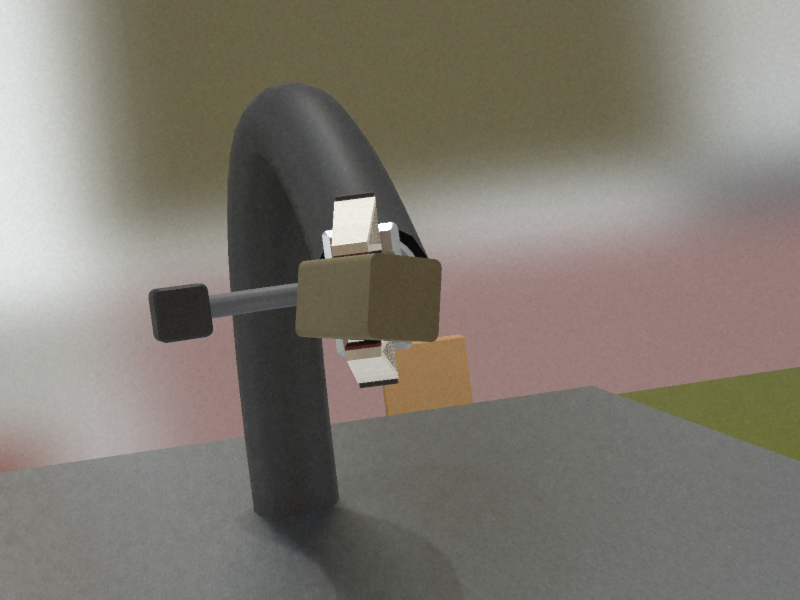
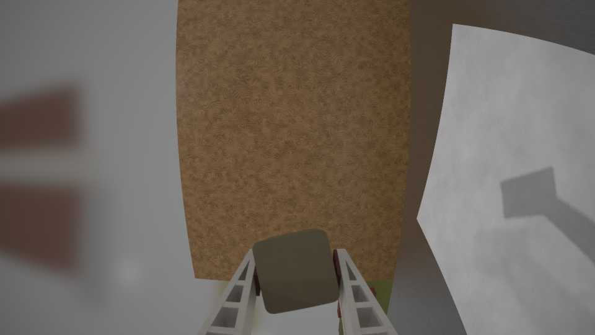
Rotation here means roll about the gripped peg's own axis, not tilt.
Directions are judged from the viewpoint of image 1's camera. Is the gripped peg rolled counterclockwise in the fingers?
No

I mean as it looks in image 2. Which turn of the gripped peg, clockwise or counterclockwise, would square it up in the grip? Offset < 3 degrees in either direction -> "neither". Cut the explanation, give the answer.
Clockwise
